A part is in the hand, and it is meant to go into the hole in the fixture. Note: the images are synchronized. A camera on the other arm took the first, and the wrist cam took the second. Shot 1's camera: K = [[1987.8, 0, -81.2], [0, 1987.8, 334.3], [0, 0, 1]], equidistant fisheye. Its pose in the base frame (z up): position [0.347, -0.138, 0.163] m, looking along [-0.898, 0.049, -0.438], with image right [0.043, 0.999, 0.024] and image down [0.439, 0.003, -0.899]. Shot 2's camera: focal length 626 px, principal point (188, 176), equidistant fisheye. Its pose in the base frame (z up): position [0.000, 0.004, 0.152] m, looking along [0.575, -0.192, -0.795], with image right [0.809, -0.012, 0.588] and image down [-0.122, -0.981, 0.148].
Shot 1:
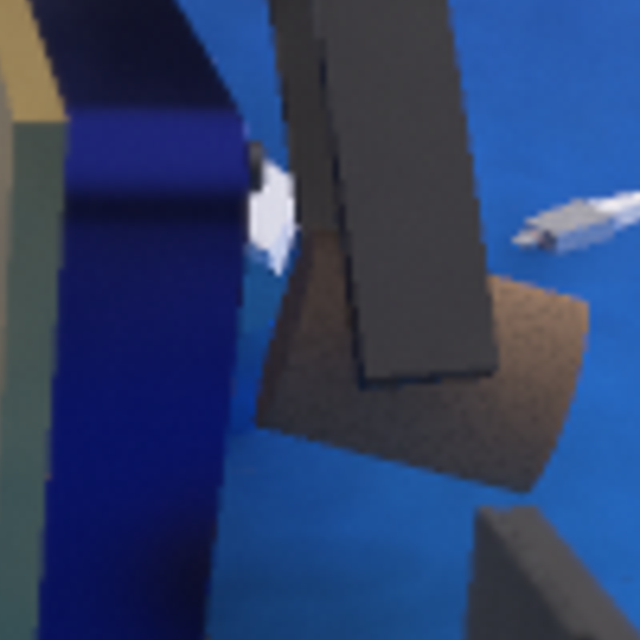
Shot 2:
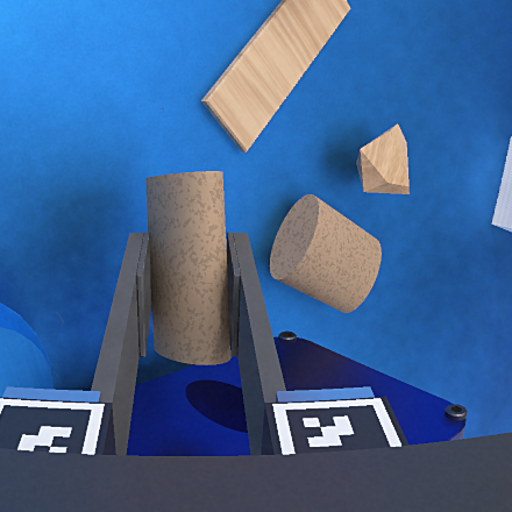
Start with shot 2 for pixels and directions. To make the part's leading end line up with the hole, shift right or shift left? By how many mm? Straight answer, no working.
right, 10.3 mm
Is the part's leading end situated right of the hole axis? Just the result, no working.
no
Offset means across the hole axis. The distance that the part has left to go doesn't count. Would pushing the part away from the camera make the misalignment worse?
No
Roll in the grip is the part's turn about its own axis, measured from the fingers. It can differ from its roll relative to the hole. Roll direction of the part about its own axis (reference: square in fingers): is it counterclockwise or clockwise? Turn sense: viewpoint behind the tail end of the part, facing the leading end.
counterclockwise
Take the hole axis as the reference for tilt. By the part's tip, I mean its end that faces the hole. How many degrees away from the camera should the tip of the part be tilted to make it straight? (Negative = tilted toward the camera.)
14°
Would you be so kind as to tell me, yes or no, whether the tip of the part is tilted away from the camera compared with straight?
No
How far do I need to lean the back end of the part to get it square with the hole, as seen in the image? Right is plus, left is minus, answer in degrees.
3°
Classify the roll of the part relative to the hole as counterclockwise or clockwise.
clockwise
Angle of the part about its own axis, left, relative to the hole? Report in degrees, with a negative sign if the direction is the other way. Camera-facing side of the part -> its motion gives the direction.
12
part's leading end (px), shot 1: (285, 327)
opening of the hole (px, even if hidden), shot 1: (158, 369)
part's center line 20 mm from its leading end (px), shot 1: (408, 359)
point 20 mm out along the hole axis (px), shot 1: (294, 369)
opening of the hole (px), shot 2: (229, 405)
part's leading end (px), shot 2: (190, 351)
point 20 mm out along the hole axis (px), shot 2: (230, 341)
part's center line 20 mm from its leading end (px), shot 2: (187, 273)
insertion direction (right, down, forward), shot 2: [0.01, 0.98, 0.19]
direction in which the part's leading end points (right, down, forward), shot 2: [0.05, 1.00, -0.05]
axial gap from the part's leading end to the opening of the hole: 21.4 mm
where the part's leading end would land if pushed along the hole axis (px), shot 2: (191, 421)
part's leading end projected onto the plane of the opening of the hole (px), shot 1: (145, 327)
